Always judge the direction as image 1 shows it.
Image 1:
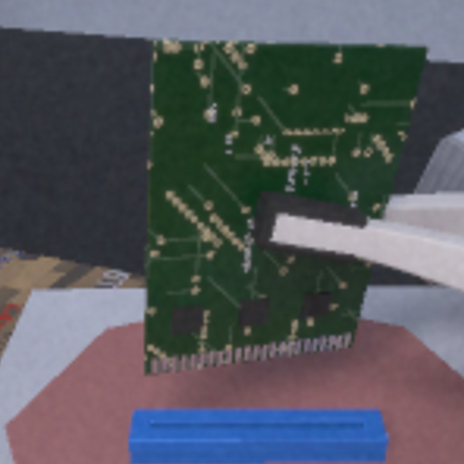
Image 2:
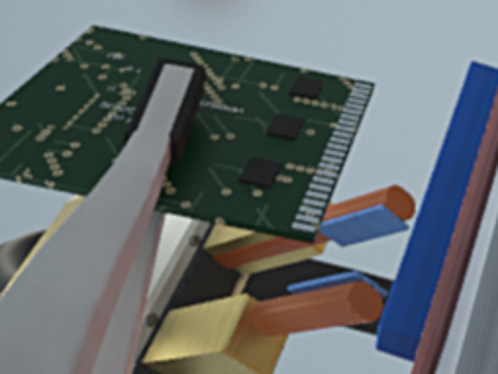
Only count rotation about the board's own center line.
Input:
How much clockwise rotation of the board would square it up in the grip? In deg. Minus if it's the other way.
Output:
10.9
